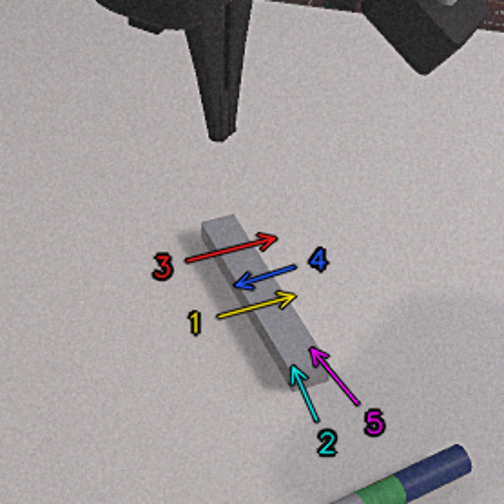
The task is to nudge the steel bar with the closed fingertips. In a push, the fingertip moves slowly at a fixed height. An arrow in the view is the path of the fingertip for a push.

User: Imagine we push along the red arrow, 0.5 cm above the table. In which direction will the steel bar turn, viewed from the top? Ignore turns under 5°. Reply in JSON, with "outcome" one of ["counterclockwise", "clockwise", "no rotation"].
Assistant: {"outcome": "clockwise"}
